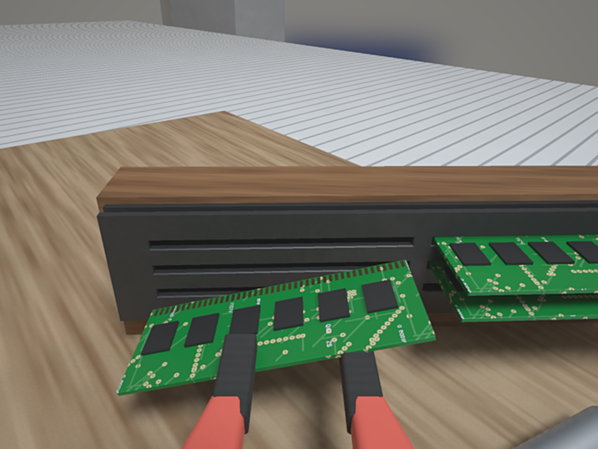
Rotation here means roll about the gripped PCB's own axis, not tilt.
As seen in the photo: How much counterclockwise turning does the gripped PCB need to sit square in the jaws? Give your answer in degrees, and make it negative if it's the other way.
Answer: -14

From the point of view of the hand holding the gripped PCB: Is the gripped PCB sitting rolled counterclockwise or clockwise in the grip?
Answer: Counterclockwise

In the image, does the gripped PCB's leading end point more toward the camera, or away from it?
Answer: Away

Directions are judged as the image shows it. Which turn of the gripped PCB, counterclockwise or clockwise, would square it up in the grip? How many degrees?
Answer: Clockwise, 14°

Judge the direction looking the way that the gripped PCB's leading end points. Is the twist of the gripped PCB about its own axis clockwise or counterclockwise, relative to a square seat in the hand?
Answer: Counterclockwise
